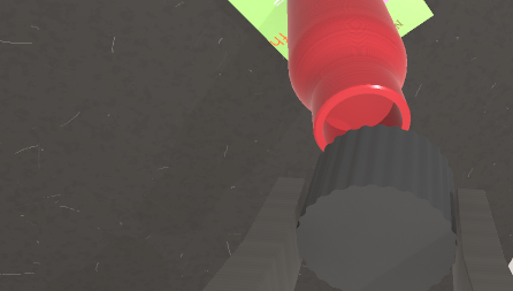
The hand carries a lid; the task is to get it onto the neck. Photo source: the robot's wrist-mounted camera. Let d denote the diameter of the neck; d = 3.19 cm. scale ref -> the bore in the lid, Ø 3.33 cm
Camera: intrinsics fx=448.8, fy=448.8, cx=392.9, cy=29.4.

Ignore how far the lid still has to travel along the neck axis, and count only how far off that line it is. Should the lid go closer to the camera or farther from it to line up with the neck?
Closer

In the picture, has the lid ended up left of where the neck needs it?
No

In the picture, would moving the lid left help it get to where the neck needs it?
Yes

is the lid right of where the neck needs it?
yes

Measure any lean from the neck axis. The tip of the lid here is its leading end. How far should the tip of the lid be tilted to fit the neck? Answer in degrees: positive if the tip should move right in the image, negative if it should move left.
-15°

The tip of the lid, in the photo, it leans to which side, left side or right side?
right

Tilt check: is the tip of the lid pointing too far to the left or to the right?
right

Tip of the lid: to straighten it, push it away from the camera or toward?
Toward

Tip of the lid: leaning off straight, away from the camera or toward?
Away

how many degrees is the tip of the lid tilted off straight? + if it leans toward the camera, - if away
-6°
